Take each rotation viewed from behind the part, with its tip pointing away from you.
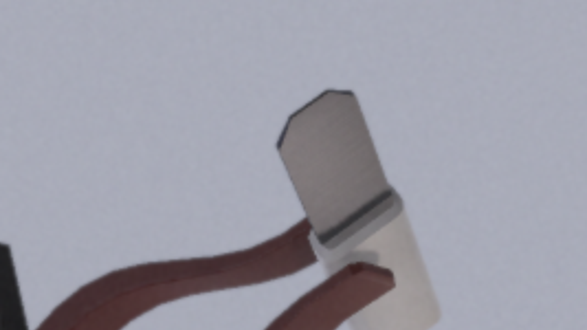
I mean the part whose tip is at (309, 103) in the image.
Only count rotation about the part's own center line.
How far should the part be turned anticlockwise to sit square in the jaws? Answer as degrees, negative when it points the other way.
+18
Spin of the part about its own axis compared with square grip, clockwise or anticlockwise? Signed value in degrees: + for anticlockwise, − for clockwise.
-18
